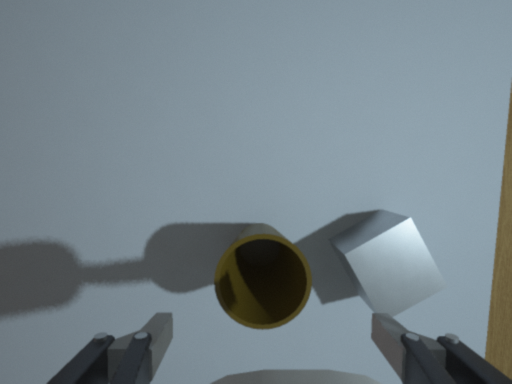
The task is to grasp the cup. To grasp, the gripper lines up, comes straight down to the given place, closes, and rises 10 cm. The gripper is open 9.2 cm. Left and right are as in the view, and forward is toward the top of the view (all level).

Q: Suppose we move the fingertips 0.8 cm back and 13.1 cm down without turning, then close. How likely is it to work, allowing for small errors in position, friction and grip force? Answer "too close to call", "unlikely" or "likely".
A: likely

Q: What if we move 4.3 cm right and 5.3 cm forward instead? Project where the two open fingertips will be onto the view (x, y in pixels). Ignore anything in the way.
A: (267, 212) and (469, 213)

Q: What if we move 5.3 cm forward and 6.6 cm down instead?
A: (196, 199) and (335, 200)

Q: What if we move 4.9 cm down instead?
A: (192, 286) and (341, 287)

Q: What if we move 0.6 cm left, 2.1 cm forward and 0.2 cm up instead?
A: (156, 283) and (360, 284)

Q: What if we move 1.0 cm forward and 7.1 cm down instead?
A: (198, 260) and (332, 261)

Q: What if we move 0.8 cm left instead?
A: (155, 325) and (354, 326)

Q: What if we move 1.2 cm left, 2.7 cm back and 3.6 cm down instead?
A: (169, 339) and (327, 340)

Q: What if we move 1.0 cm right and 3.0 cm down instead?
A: (203, 299) and (368, 299)
